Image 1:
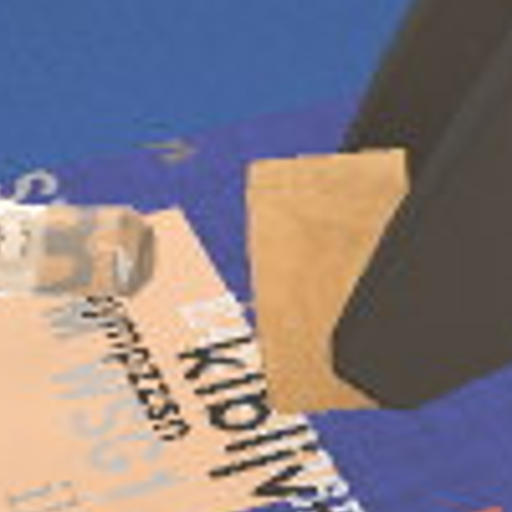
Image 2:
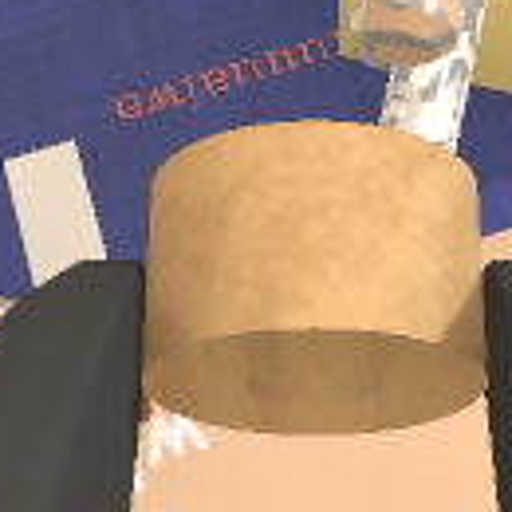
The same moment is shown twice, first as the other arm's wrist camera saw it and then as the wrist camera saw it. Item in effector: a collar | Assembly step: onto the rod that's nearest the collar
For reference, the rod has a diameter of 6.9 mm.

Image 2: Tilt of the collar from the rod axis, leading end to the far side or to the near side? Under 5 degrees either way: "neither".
neither

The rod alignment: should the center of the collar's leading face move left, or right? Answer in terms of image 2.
right

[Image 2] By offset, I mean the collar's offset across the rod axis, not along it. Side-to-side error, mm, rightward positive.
-3 mm

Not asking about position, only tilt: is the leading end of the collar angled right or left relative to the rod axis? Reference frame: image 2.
left

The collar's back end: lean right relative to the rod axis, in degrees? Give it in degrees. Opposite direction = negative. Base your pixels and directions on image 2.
13

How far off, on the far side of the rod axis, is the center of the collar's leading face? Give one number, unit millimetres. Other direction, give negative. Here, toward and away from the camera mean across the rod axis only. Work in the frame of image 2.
1

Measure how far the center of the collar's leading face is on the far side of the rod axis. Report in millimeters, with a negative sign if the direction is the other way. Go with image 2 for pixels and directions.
1
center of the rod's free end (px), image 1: (147, 254)
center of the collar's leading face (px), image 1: (262, 289)
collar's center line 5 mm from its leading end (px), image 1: (328, 283)
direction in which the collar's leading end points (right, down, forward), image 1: [-0.99, 0.09, -0.06]
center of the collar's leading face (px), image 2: (314, 187)
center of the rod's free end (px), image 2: (399, 47)
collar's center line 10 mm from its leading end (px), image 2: (314, 355)
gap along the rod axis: 10 mm
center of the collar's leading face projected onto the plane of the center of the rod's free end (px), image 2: (351, 42)
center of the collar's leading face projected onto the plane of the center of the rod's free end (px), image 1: (137, 283)
